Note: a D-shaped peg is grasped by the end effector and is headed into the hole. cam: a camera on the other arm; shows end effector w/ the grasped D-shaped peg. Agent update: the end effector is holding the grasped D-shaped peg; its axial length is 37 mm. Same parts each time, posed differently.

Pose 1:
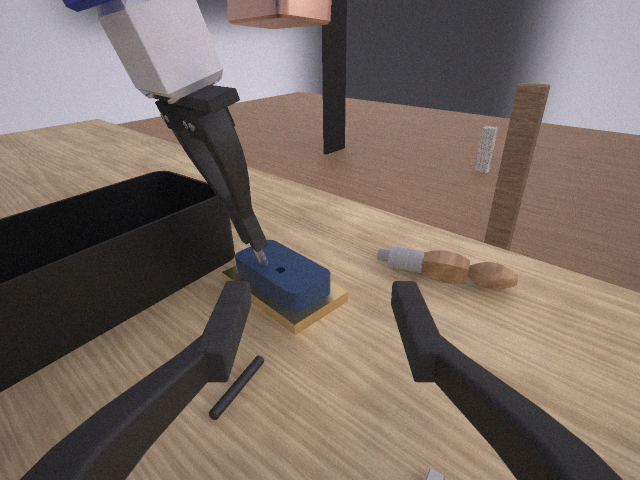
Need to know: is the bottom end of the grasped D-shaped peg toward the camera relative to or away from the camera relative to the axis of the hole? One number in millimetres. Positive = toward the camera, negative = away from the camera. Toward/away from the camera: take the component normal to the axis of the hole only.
-7.3
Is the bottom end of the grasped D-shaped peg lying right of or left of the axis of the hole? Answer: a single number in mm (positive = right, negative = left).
-10.8
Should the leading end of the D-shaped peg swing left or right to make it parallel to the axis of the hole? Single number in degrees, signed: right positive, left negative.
-16
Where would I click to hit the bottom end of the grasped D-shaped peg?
(263, 264)
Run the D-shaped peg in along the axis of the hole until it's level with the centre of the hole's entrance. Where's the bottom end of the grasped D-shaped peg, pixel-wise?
(264, 265)

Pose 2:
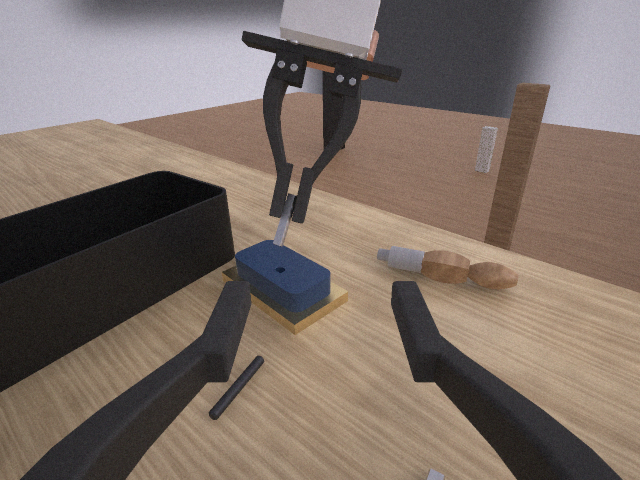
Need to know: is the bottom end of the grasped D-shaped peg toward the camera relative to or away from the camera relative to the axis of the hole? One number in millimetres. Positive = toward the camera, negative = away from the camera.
-1.4
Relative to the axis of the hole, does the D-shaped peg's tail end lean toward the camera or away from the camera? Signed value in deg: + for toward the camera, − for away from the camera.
-23
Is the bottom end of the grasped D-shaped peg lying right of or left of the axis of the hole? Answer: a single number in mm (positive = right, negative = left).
+0.1
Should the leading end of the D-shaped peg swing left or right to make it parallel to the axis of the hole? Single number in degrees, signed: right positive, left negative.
+21
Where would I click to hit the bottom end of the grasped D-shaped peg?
(277, 245)
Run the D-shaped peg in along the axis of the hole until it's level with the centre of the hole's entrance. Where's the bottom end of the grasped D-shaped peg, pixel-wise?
(279, 268)

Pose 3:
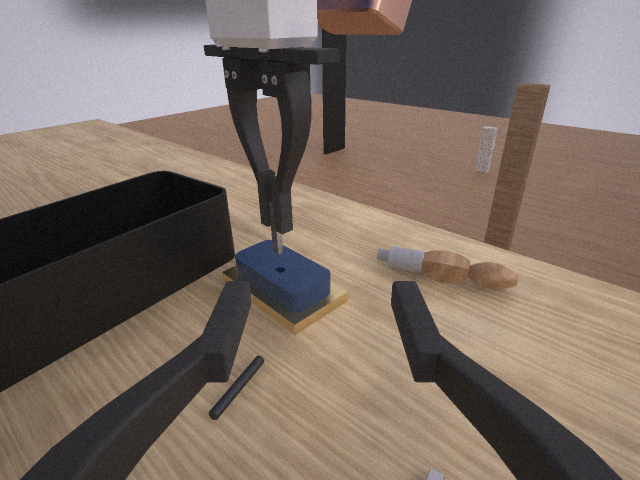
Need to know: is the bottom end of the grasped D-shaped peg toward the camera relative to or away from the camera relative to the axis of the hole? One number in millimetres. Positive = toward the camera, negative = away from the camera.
0.0
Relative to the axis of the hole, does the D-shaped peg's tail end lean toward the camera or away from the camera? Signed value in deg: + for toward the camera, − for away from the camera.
0
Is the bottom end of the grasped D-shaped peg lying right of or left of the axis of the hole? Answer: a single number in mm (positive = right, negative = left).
0.0
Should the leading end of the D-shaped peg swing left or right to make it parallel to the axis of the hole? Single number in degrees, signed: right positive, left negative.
0
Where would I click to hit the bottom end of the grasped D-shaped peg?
(278, 252)
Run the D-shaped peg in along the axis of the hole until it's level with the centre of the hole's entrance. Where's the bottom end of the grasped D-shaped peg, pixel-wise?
(279, 269)

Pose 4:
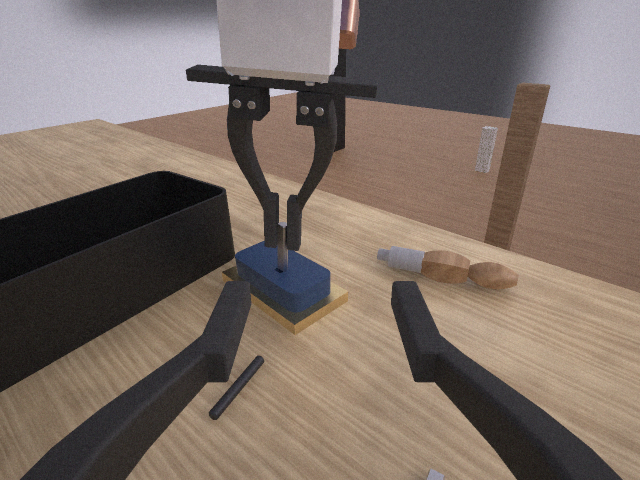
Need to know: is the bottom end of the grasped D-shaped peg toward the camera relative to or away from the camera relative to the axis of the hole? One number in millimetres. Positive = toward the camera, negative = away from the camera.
+3.1
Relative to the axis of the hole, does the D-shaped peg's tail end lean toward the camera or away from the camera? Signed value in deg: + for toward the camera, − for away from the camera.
+5
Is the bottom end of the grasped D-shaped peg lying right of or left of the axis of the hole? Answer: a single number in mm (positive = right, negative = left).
+2.4
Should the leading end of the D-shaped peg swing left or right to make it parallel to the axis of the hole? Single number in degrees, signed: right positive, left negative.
+3
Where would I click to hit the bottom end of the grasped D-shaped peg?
(282, 268)
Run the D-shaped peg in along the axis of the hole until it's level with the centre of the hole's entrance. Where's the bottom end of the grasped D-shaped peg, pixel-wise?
(283, 271)

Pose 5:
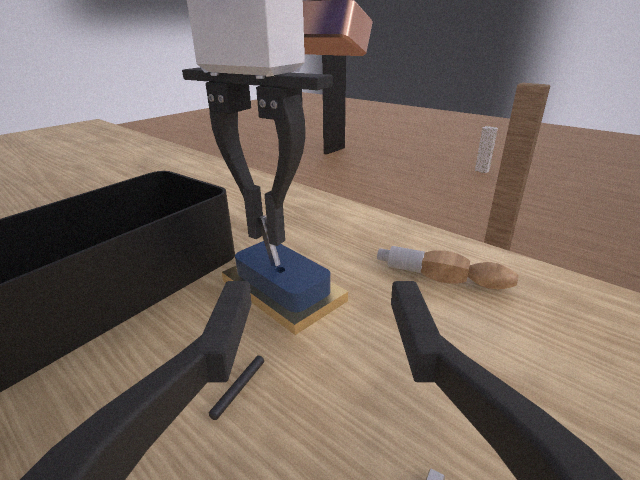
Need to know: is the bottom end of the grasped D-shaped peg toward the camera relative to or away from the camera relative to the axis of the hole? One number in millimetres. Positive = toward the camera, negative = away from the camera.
-2.7
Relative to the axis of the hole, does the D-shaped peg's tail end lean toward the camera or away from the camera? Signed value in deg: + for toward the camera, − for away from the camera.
-14
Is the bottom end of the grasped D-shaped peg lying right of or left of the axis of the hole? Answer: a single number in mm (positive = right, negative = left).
-2.2
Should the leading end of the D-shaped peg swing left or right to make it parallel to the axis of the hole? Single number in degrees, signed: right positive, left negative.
-11
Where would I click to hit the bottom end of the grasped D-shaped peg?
(276, 265)
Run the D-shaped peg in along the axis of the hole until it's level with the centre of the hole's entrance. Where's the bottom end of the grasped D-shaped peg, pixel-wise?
(276, 268)

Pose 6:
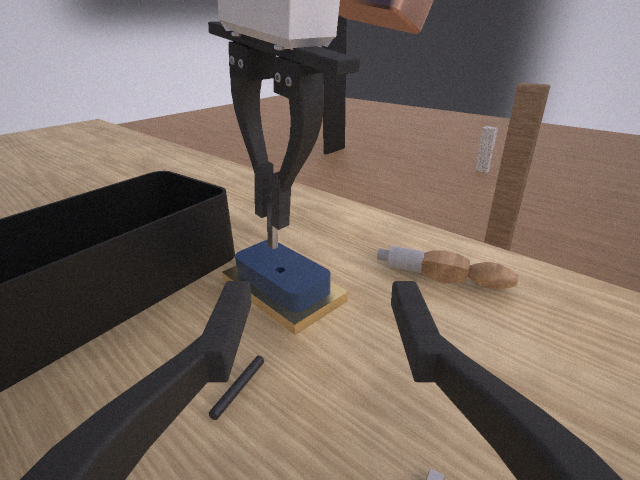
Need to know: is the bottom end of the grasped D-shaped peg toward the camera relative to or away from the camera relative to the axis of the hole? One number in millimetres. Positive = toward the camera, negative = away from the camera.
+2.3
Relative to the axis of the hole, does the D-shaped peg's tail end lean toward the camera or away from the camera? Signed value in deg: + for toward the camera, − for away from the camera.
-3
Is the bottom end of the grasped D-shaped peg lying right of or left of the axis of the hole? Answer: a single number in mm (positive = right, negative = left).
-3.5
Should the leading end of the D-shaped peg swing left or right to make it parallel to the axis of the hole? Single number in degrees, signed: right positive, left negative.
+4
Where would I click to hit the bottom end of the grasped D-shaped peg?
(272, 247)
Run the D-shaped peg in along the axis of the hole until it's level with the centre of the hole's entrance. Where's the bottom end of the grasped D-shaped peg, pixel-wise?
(274, 272)

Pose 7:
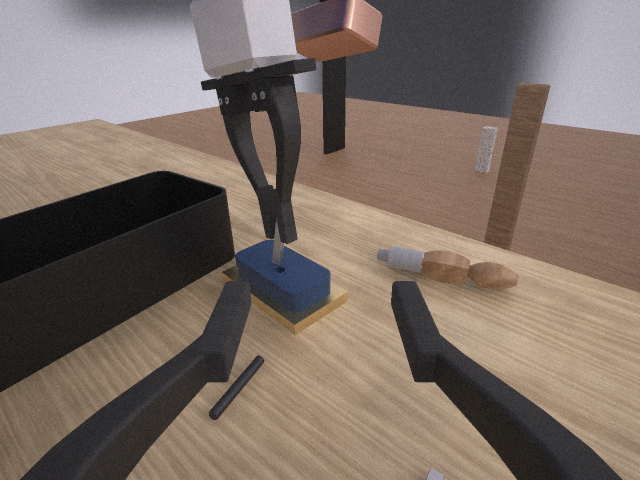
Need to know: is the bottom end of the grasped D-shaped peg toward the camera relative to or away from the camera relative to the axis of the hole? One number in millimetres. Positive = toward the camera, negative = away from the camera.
-4.6
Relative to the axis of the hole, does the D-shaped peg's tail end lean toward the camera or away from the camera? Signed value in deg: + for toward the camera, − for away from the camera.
-6
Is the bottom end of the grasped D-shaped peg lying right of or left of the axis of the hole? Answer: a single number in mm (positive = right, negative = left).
-1.4
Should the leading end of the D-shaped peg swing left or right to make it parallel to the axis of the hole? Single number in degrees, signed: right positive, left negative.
+9
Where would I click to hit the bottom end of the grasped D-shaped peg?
(276, 263)
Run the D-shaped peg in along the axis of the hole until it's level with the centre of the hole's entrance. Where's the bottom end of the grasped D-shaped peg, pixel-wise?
(277, 266)

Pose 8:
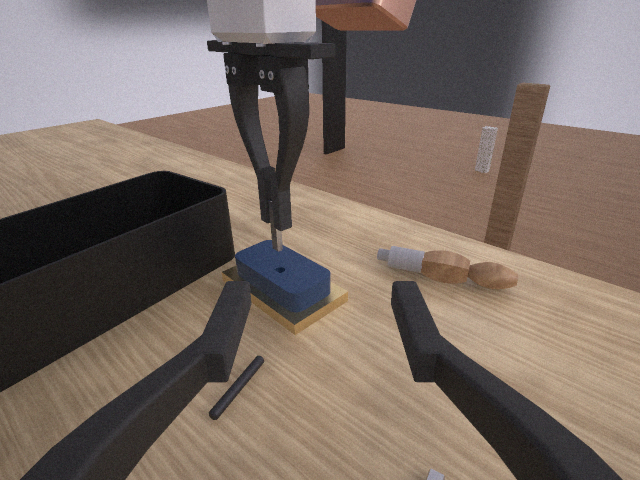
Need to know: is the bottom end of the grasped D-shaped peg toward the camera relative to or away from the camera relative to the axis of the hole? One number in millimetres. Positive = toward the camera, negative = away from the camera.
+0.1
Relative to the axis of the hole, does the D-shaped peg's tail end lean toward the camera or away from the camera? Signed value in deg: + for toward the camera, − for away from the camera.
0
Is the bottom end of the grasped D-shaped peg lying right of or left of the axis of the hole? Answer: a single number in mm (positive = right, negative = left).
-0.1
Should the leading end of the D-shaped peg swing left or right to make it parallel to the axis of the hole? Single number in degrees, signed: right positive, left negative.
0
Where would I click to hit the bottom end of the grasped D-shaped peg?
(277, 249)
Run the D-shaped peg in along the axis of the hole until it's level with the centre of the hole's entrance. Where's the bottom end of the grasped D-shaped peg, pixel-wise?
(279, 269)
